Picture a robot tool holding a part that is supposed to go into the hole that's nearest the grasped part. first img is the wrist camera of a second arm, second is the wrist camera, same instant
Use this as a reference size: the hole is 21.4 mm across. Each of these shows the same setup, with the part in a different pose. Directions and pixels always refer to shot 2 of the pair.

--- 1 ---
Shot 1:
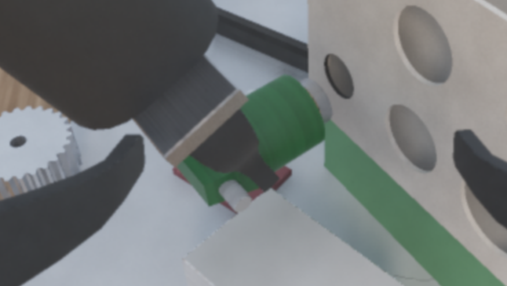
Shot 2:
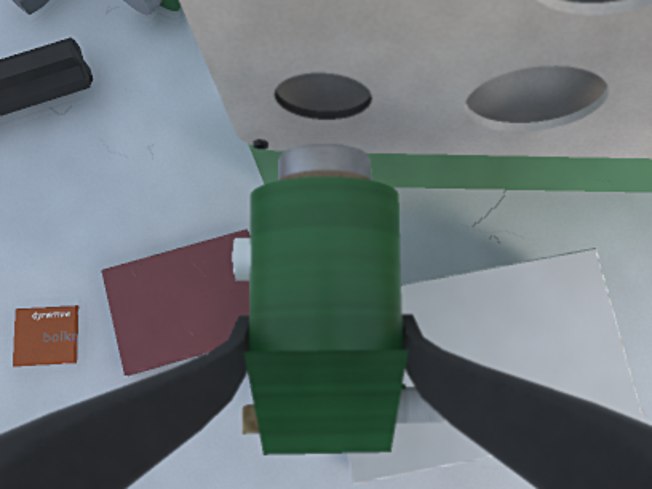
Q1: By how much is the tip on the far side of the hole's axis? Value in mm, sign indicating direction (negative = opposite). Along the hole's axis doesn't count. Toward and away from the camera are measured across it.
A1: 7.0

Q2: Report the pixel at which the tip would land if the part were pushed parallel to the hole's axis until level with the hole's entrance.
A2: (325, 112)

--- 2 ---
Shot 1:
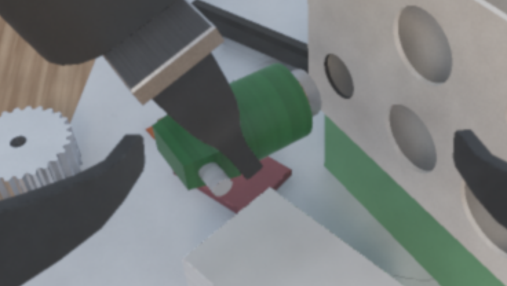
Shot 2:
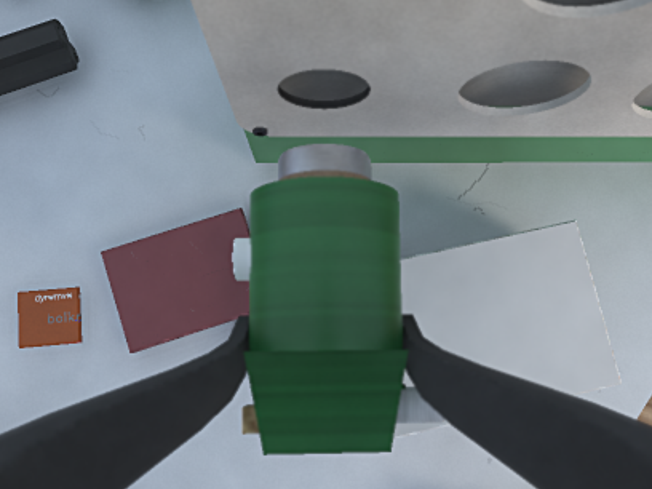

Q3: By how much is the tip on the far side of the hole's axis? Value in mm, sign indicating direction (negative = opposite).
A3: 0.0

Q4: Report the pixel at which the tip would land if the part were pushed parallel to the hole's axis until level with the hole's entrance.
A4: (323, 90)

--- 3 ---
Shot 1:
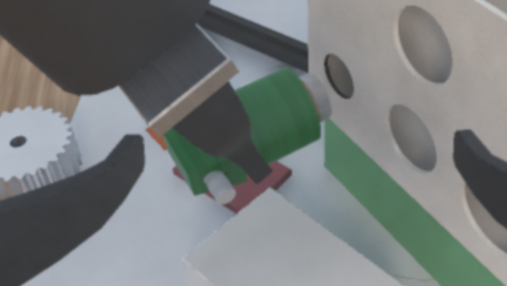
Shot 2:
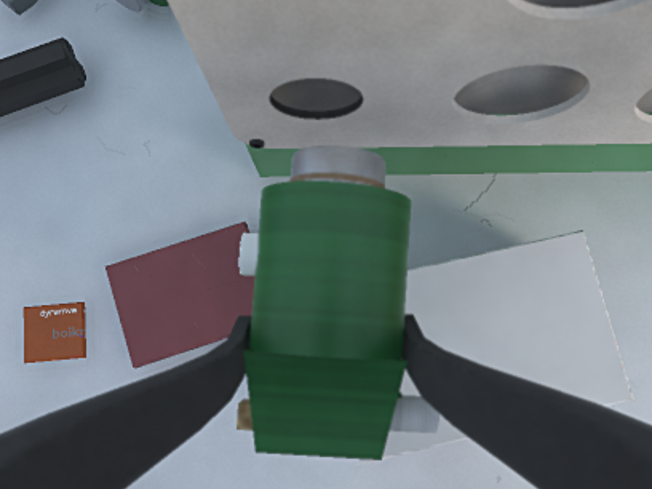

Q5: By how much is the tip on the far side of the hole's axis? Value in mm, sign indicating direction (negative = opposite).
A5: -0.4

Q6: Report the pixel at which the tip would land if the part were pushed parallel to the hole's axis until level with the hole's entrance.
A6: (338, 99)
